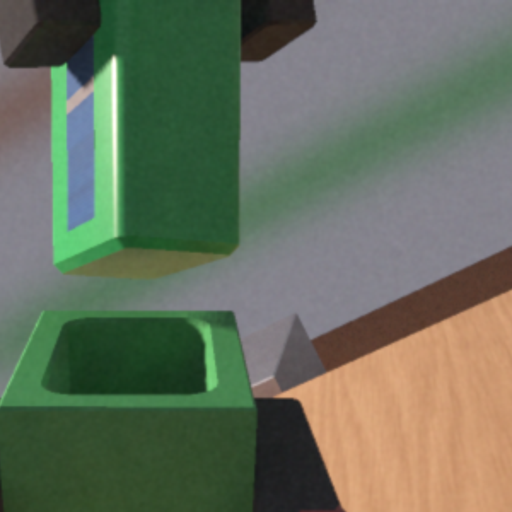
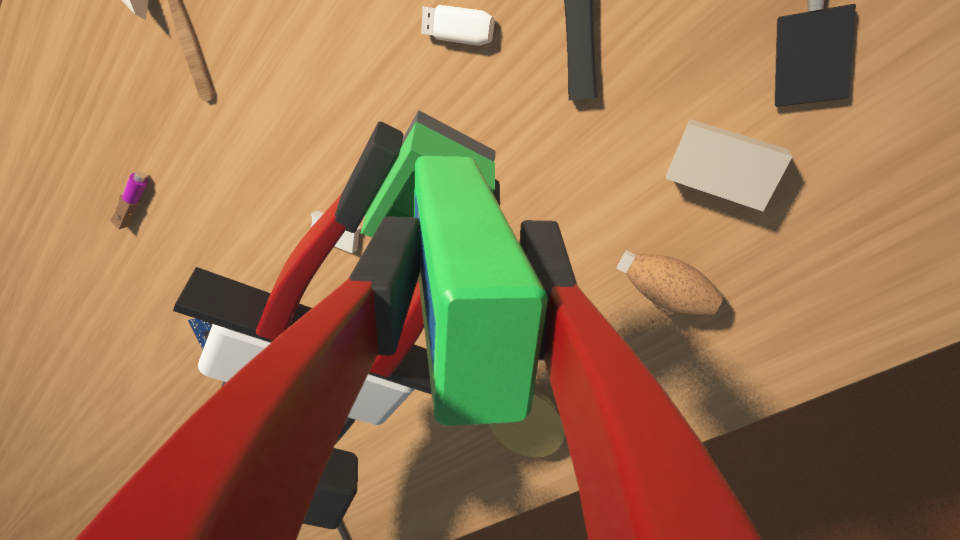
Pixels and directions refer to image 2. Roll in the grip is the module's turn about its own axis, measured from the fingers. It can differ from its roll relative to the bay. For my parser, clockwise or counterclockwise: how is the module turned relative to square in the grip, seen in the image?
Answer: clockwise

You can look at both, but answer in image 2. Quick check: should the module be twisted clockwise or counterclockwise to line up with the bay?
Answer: clockwise

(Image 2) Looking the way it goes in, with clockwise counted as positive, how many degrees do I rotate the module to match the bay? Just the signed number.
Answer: +25

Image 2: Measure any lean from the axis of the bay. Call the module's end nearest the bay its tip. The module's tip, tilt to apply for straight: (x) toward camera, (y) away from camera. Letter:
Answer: x

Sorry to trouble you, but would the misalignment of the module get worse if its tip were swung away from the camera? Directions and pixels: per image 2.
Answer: Yes

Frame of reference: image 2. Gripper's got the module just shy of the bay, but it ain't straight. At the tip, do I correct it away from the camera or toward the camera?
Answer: Toward

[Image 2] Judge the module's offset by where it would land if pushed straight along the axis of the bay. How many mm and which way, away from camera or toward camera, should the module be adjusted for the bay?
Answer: 12.4 mm away from the camera.

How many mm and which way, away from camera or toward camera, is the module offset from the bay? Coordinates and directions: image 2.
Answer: 12.4 mm toward the camera.

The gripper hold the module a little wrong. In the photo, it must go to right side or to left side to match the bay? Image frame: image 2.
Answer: Left side

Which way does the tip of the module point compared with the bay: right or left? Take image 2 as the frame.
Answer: Left

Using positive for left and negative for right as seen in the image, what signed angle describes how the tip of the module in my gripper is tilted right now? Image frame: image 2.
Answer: 7°

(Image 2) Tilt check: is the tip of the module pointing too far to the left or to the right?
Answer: left
